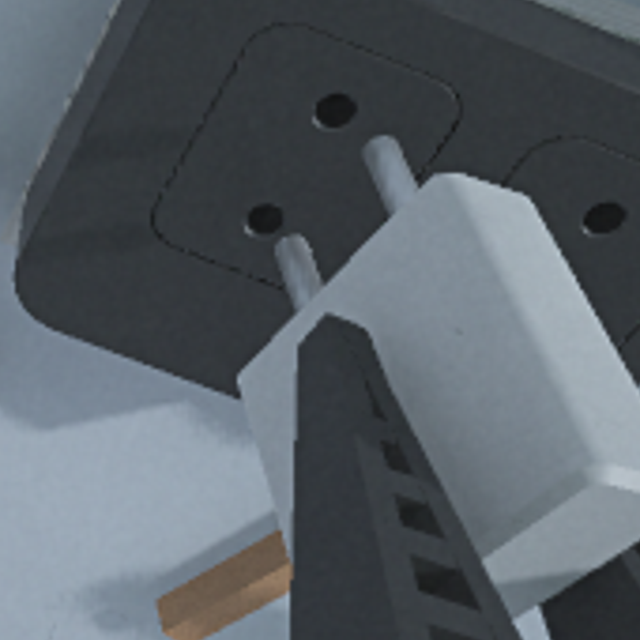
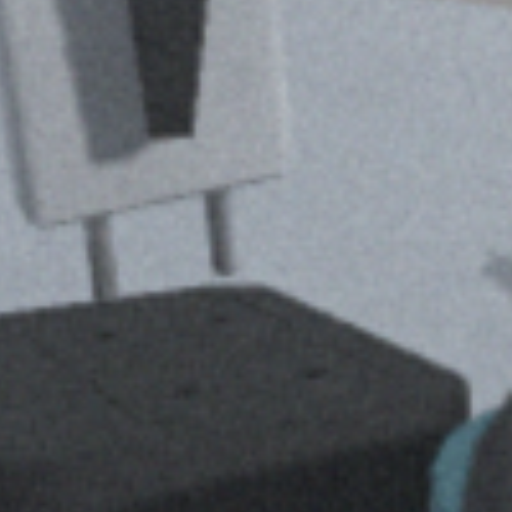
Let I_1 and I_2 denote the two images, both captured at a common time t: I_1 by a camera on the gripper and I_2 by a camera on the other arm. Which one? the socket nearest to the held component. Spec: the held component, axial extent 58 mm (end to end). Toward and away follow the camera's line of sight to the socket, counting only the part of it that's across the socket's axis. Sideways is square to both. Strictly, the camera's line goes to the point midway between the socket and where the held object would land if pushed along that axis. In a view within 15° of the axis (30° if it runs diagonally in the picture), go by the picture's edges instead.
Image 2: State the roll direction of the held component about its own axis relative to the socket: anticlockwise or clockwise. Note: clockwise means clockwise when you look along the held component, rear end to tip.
clockwise
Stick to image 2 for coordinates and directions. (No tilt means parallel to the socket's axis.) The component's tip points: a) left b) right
b
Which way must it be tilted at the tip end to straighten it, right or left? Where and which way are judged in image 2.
left
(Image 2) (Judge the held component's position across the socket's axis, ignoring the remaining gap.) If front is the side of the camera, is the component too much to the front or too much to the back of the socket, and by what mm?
Too much to the front, 2.6 mm.
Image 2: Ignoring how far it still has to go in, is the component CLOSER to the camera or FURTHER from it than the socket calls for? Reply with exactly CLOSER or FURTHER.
CLOSER
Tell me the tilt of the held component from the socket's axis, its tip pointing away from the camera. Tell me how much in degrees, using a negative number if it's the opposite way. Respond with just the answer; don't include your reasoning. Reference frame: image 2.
16.3
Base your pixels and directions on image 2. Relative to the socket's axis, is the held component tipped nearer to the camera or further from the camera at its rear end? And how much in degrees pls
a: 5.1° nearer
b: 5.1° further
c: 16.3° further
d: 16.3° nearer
d
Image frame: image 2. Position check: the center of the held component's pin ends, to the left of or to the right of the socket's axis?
right
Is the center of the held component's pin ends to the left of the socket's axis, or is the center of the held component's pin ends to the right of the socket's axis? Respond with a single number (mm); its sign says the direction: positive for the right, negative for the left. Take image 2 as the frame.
2.3
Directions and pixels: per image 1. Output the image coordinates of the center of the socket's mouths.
(299, 168)
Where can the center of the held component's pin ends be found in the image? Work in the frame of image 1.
(332, 196)
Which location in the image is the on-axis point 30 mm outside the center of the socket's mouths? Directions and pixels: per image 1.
(326, 297)
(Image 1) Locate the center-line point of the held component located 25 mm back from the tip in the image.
(392, 343)
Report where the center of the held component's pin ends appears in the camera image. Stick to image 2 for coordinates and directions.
(167, 285)
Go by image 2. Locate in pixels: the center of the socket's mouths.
(155, 328)
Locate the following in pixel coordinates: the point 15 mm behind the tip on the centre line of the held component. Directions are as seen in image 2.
(155, 197)
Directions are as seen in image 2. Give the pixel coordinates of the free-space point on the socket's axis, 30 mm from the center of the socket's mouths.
(140, 139)
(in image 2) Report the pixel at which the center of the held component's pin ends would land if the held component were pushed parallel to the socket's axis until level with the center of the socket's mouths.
(170, 331)
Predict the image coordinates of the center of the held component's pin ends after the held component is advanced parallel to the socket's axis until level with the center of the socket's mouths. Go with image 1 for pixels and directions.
(325, 168)
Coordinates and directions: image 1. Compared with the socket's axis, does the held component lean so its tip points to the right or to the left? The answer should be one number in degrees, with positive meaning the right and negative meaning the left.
-6.4
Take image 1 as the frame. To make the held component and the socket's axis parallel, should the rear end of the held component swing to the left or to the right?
left
